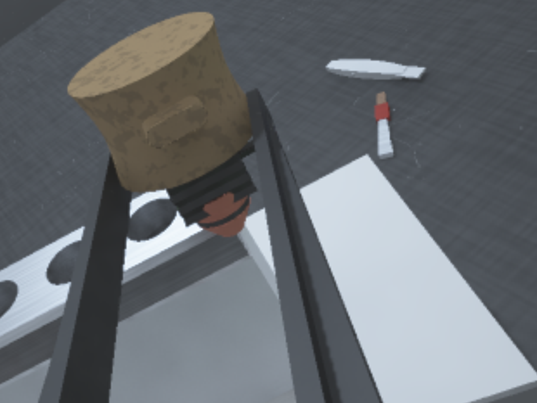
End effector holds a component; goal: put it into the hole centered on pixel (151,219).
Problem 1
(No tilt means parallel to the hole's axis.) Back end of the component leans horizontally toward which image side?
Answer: Right

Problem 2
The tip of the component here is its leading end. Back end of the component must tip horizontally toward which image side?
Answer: Left

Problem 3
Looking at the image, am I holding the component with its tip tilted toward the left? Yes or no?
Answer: Yes

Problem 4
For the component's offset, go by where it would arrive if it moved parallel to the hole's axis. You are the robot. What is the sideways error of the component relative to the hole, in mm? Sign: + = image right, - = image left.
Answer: +16.2 mm

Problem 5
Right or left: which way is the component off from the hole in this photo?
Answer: It's off to the right.

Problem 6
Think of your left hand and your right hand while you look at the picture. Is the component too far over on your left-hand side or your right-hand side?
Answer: It's too far over on the right-hand side.

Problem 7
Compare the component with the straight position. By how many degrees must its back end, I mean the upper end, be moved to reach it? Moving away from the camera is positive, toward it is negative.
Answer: -8°

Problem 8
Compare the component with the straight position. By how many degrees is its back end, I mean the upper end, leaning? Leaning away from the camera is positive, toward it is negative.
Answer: +8°

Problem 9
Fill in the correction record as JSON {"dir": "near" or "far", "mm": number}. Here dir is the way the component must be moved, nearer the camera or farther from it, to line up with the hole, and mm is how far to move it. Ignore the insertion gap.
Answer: {"dir": "far", "mm": 27.5}

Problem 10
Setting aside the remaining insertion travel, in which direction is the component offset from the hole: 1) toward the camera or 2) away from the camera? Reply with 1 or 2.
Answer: 1

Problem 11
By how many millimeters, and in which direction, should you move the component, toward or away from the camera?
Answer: 27.5 mm away from the camera
